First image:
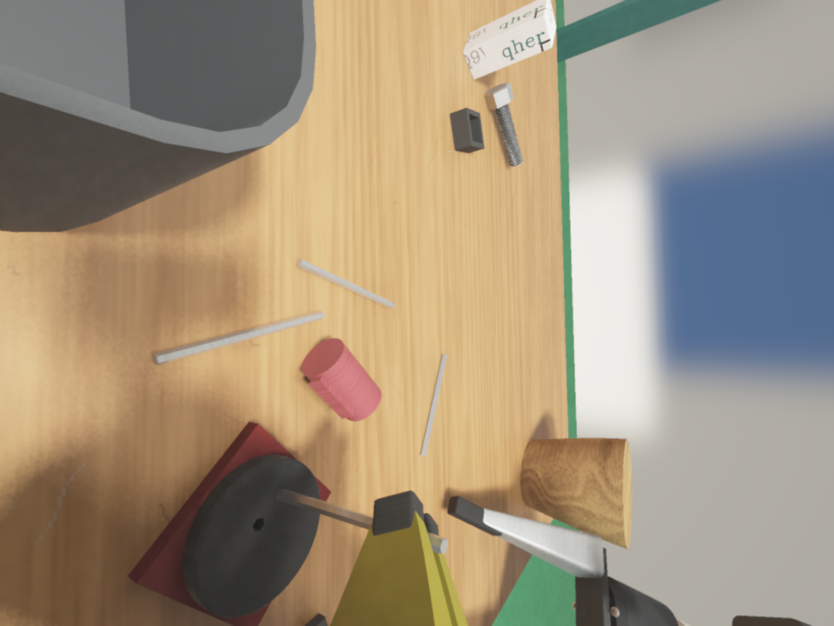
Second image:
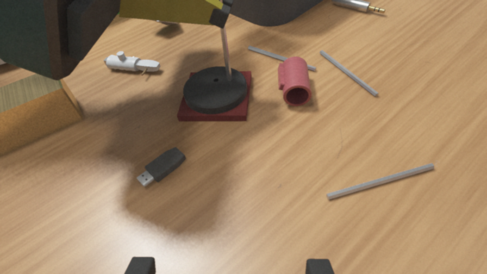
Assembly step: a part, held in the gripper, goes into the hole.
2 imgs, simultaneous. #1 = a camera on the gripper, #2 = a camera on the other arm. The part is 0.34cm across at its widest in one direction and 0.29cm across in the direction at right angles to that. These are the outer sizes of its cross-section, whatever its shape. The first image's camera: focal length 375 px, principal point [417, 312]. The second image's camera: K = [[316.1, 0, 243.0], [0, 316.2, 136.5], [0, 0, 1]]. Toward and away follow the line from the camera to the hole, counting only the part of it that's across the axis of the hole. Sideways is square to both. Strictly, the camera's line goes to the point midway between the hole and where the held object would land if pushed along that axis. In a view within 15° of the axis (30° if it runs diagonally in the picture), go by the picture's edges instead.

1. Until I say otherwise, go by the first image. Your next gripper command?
Shift the part 9 mm down in the image and 2 mm toward the camera. Then push it straight in.
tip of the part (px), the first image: [279, 493]
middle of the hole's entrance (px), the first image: [258, 524]
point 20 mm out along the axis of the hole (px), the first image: [304, 545]
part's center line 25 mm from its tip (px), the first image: [337, 512]
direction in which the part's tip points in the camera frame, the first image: [-0.83, 0.07, 0.55]
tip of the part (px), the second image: [229, 79]
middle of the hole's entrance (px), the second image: [216, 80]
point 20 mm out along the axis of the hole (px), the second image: [210, 54]
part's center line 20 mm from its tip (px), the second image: [226, 53]
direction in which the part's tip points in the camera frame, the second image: [0.08, 0.67, 0.74]
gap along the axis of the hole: 0 mm
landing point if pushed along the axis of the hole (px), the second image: [229, 80]
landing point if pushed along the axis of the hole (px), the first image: [279, 493]
